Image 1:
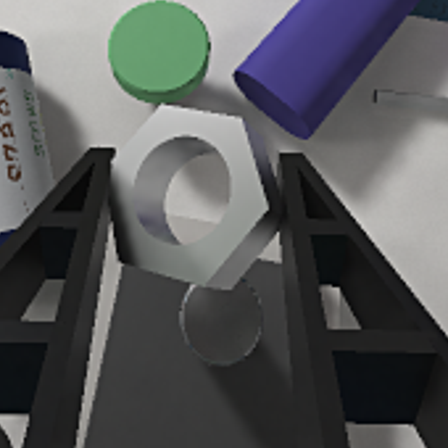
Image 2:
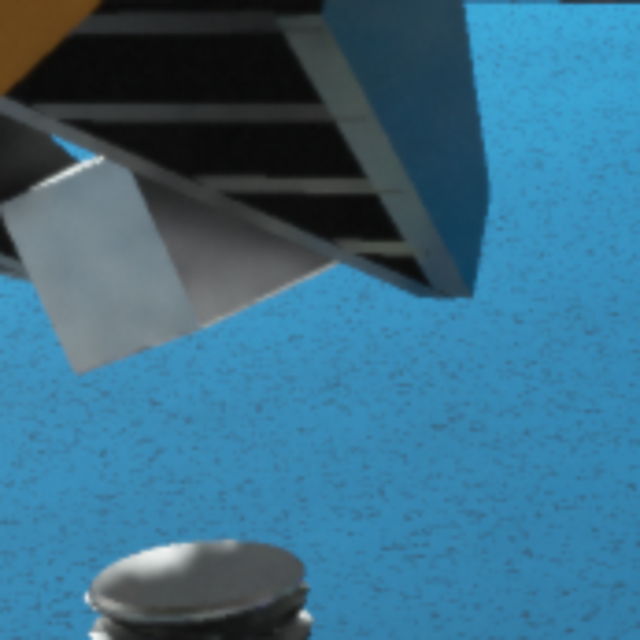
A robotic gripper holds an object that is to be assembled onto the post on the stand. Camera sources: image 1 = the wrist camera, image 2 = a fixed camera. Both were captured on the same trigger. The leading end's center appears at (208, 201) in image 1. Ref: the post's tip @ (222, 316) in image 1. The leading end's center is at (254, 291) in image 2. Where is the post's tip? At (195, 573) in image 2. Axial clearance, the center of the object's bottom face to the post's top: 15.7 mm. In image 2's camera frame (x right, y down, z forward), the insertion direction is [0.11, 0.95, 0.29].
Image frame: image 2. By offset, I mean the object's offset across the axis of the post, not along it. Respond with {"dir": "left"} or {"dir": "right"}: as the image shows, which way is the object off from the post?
{"dir": "right"}
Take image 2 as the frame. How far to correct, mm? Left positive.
6.5 mm
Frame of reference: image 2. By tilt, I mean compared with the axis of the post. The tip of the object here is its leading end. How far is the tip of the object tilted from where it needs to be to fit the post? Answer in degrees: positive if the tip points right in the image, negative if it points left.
+18°
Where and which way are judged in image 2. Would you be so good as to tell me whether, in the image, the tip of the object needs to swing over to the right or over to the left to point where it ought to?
It needs to swing 18° over to the left.
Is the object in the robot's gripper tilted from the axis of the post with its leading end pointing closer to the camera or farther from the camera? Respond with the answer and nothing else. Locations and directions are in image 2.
closer
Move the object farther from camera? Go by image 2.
No
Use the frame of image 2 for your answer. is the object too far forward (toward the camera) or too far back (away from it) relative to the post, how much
too far back, 16.7 mm
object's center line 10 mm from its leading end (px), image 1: (188, 192)
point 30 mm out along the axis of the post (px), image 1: (230, 310)
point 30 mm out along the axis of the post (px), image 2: (146, 154)
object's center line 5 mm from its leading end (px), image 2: (226, 229)
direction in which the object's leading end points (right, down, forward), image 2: [0.41, 0.90, 0.12]
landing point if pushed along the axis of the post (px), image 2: (277, 494)
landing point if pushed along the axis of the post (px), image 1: (206, 216)
